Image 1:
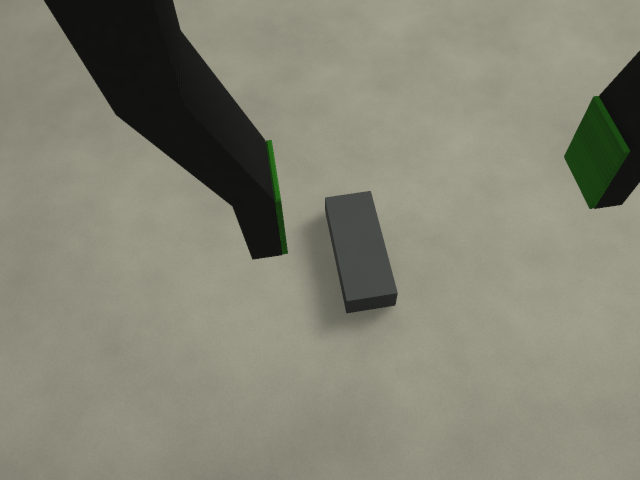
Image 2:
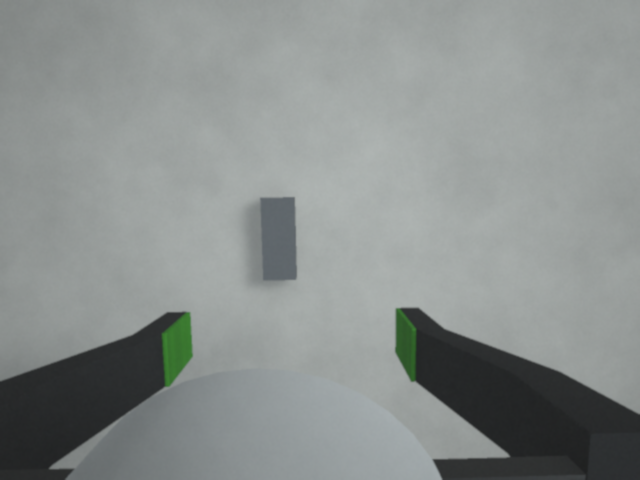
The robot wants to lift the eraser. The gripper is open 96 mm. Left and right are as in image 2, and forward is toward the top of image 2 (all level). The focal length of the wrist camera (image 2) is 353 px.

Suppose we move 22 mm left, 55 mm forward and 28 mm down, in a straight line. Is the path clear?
Yes.

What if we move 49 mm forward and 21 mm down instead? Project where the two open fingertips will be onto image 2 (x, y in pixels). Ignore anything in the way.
(201, 226) and (388, 224)
